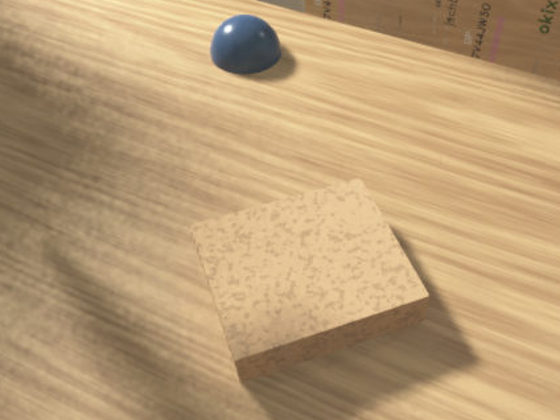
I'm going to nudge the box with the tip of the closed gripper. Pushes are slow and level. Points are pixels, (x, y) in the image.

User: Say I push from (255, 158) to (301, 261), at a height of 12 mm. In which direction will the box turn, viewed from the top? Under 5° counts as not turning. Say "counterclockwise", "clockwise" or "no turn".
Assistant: no turn
